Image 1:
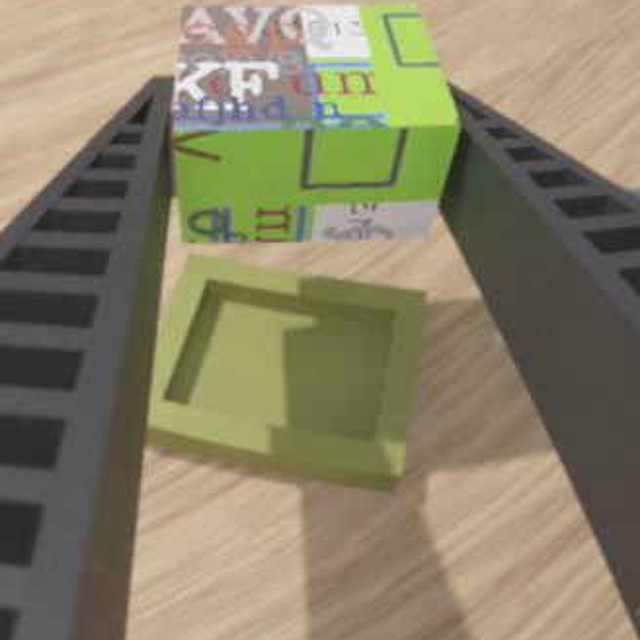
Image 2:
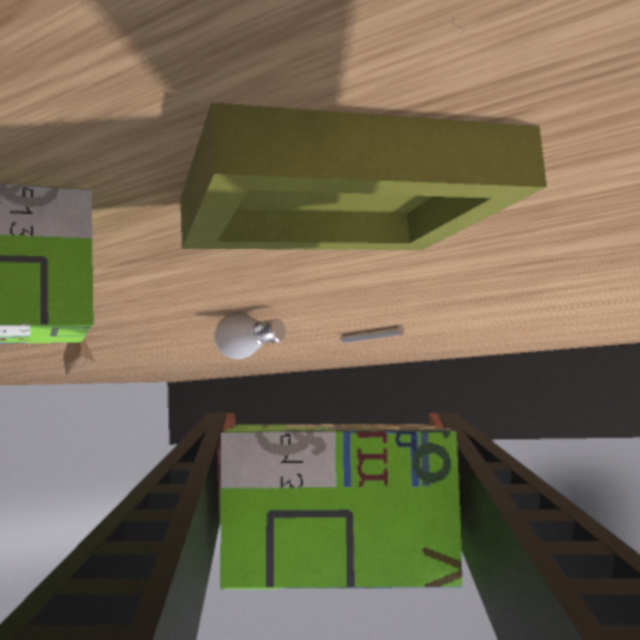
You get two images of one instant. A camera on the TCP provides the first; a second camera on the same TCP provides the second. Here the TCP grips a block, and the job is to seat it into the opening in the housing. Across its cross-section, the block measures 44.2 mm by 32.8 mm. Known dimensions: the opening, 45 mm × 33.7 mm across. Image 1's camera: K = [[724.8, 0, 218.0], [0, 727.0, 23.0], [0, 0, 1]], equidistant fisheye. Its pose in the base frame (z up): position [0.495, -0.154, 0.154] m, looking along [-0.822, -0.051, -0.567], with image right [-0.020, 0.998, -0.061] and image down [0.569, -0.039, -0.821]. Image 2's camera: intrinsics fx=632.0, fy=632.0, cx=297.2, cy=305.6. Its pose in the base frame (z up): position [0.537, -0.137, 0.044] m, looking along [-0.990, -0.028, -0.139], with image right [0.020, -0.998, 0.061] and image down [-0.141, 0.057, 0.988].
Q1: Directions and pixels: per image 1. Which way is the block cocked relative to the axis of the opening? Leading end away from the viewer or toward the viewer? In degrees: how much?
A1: 0°

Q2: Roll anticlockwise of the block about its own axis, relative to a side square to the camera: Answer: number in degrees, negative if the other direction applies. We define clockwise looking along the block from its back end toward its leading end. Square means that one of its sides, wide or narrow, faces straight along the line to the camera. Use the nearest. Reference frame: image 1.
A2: 9

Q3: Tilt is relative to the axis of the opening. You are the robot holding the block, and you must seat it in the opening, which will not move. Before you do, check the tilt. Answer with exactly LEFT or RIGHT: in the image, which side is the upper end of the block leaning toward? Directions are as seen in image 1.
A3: RIGHT

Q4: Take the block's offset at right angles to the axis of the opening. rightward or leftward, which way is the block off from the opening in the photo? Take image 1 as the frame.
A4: rightward

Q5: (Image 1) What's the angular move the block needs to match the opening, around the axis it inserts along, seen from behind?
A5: 16 degrees clockwise

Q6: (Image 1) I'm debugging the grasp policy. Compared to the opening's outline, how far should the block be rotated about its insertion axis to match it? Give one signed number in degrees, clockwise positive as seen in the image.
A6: 16°

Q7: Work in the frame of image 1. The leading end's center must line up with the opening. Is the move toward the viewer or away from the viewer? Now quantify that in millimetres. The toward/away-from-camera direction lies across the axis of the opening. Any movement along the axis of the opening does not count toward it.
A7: 17.2 mm toward
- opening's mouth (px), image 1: (284, 356)
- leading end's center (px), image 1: (299, 175)
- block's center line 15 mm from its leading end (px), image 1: (305, 118)
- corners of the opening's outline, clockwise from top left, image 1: (207, 278), (396, 310), (373, 442), (161, 399)
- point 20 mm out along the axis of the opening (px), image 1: (284, 308)
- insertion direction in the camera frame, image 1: [0.06, 0.82, 0.57]
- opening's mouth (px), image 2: (343, 221)
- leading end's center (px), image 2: (333, 427)
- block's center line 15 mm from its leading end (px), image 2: (334, 499)
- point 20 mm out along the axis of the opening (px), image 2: (351, 322)
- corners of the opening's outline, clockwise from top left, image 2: (248, 189), (492, 198), (409, 243), (216, 241)
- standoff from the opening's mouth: 40.4 mm
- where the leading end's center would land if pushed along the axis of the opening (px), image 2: (321, 243)
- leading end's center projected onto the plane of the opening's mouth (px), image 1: (296, 292)
